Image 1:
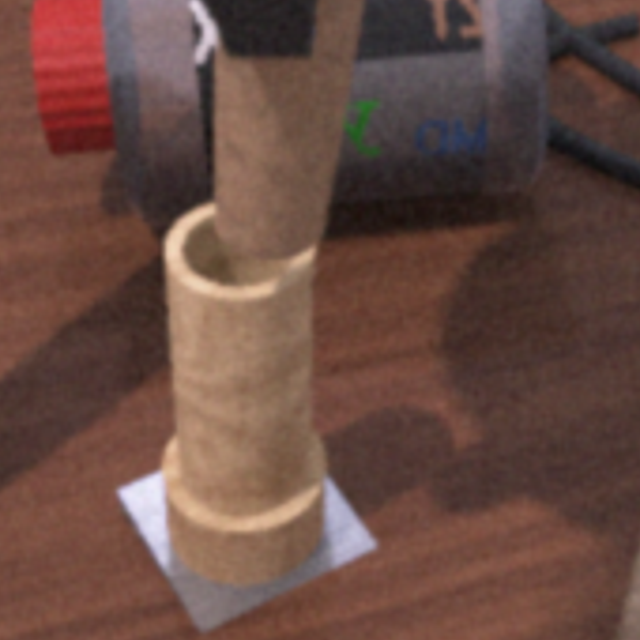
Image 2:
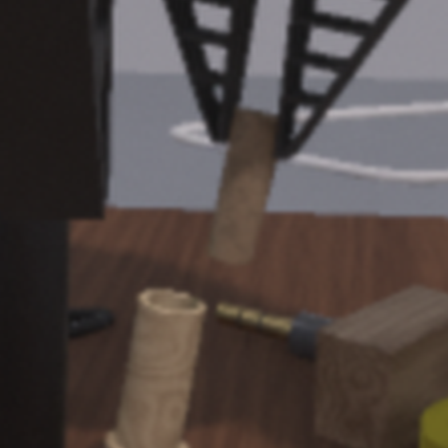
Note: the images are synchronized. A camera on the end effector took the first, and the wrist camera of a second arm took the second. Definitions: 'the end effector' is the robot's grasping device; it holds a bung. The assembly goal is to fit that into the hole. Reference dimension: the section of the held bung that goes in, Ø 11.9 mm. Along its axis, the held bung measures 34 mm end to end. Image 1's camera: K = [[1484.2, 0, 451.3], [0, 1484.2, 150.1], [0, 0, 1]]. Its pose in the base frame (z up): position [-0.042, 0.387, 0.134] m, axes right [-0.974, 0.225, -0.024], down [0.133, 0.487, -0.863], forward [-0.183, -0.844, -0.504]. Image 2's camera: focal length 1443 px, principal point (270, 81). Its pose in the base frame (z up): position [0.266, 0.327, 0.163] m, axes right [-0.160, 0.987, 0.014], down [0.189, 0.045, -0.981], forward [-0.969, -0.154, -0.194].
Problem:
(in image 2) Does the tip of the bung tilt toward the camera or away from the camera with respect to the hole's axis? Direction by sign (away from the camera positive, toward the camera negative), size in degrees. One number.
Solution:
-3.7
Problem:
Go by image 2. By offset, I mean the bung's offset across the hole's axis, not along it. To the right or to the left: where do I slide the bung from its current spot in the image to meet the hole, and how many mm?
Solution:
To the left, 11.1 mm
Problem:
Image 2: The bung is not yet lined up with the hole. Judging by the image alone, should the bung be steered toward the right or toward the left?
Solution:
Toward the left
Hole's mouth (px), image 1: (239, 247)
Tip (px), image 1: (269, 222)
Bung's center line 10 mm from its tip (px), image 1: (277, 141)
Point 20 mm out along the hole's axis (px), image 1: (236, 94)
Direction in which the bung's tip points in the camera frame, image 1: [-0.15, 0.76, 0.63]
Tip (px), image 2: (228, 258)
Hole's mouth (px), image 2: (172, 302)
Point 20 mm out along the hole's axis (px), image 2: (187, 219)
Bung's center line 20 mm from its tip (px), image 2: (248, 174)
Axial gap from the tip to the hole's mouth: 0.0128 m
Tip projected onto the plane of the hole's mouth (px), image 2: (219, 310)
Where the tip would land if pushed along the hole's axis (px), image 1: (270, 318)
